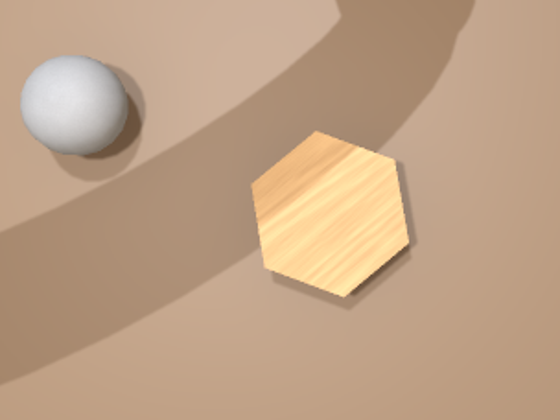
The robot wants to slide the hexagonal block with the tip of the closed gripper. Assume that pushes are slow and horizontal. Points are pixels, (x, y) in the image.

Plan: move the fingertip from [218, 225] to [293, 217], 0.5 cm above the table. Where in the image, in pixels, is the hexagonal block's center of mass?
[330, 213]

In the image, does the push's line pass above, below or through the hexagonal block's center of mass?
Through it

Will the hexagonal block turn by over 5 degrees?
No.
